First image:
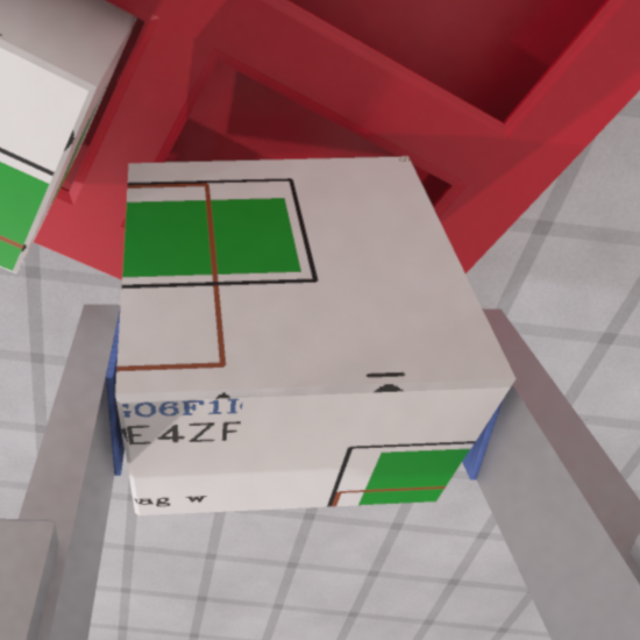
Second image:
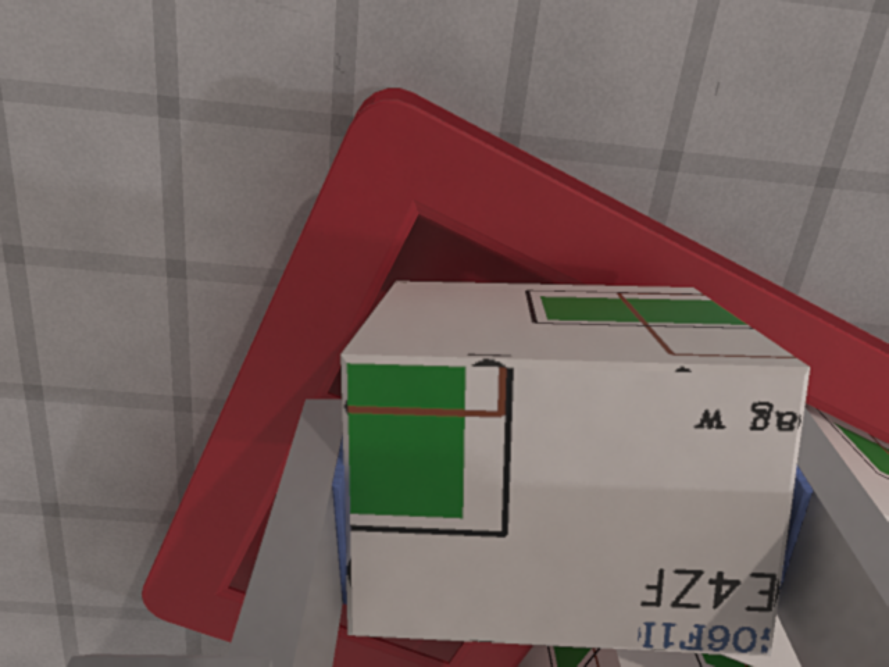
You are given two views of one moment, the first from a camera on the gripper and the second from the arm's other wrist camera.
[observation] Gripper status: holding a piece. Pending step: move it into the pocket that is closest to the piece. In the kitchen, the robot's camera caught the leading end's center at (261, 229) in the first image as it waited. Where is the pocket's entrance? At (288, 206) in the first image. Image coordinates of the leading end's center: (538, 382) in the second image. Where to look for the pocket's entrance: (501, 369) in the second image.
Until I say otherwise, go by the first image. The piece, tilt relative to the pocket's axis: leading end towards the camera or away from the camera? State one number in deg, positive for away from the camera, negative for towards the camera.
-12
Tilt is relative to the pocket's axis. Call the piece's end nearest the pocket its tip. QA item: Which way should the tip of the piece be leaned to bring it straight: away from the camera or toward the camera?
The tip should be leaned 12° away from the camera.
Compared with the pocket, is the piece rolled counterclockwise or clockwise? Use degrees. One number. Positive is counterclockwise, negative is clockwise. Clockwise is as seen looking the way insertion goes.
27
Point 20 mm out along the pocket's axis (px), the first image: (296, 260)
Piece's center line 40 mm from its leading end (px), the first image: (293, 408)
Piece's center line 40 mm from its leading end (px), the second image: (557, 481)
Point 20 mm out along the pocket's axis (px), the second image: (513, 427)
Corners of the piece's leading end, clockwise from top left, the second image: (401, 285), (687, 291), (670, 476), (401, 466)
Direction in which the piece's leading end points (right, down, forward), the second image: [0.07, -0.24, 0.97]
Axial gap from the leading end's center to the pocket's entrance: 7.6 mm
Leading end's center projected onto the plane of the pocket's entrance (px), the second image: (532, 362)
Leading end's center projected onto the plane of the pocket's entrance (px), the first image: (260, 210)
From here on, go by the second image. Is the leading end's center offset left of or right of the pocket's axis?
Right
